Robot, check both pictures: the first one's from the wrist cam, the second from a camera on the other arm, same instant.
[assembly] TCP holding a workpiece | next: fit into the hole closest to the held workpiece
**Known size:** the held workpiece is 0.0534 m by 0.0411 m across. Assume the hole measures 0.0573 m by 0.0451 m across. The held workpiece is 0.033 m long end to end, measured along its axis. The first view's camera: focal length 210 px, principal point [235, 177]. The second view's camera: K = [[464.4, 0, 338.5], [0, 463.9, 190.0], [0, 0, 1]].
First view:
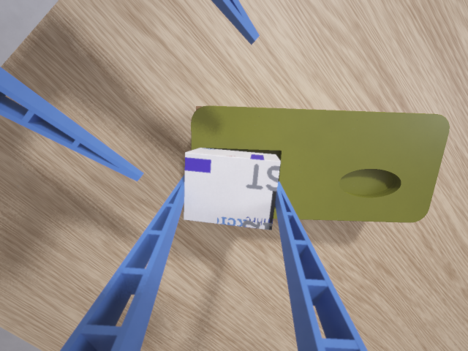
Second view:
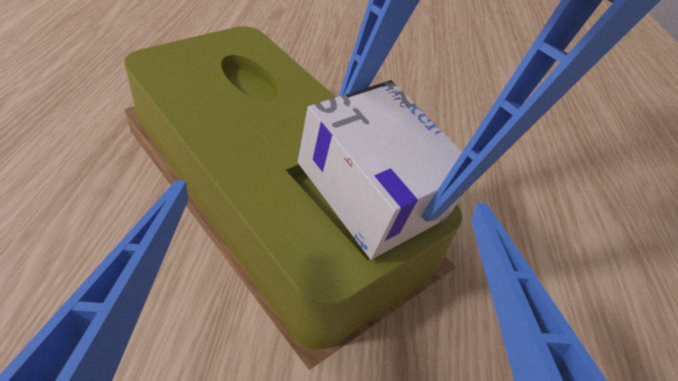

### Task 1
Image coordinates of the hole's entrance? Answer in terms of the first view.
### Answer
[241, 179]

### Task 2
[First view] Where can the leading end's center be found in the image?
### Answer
[235, 179]

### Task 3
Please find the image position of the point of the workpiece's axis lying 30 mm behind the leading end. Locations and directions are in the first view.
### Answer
[229, 190]

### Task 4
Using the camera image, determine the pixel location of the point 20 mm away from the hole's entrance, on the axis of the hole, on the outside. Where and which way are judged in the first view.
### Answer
[242, 186]

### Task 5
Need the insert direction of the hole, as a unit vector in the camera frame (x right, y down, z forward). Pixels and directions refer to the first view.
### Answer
[0.00, -0.23, 0.97]

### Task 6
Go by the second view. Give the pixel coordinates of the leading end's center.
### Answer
[371, 190]

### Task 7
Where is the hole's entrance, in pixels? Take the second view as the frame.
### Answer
[364, 191]

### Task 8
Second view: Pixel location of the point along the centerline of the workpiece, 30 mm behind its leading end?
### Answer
[391, 142]

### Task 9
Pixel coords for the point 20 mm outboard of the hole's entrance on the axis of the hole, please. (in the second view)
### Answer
[372, 157]

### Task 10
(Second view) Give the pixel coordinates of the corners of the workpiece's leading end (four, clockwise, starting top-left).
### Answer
[297, 162], [372, 134], [446, 218], [370, 260]

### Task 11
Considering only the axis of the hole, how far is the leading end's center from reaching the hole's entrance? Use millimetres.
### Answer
5 mm

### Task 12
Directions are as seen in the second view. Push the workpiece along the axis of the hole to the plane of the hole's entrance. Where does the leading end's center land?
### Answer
[369, 198]

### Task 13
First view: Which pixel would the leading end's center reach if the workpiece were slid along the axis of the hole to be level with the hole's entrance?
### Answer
[235, 177]

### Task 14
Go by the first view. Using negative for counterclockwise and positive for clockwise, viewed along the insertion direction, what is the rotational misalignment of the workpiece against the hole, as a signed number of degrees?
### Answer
+2.5°

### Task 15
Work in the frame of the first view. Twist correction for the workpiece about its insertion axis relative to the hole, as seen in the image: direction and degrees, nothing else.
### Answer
counterclockwise 2.5°

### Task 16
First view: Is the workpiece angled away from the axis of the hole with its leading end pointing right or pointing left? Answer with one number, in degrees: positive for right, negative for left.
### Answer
6.4

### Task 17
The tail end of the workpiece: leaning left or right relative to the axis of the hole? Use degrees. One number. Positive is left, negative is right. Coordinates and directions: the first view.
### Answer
6.4

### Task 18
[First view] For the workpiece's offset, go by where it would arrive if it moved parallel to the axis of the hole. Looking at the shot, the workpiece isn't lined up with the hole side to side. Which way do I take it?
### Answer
Right

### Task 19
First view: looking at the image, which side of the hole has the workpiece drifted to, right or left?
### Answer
left

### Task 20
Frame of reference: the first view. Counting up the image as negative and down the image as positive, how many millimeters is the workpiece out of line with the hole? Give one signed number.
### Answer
-1 mm

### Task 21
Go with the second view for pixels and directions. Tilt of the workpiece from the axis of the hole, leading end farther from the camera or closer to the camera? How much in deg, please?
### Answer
farther, 4.3 deg

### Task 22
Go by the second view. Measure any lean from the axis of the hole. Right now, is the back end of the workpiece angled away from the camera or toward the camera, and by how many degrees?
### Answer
Toward the camera, 4.3 degrees

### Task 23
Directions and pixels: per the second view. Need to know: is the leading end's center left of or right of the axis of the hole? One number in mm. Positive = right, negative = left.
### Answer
3

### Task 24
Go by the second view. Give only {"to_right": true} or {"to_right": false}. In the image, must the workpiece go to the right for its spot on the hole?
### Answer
{"to_right": false}
